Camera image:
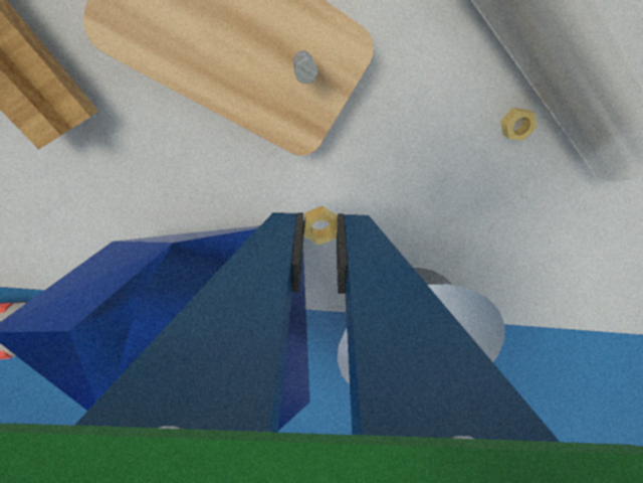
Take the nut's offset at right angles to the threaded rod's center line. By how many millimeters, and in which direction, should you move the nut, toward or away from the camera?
42.2 mm toward the camera

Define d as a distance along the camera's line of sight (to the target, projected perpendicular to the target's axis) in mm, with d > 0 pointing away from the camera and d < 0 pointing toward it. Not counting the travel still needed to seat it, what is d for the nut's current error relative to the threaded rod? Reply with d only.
42.2

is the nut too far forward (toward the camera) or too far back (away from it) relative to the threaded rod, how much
too far back, 42.2 mm
